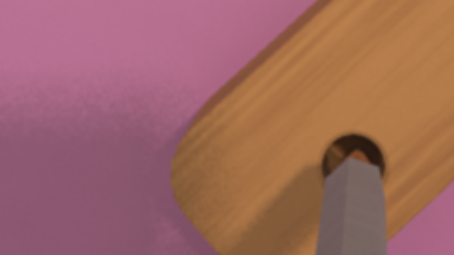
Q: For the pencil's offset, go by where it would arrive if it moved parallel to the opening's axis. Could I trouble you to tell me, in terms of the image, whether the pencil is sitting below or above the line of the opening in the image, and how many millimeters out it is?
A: Above, 3.7 mm
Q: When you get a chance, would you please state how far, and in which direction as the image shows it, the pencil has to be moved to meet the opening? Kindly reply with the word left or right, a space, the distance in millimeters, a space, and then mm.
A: left 0.7 mm
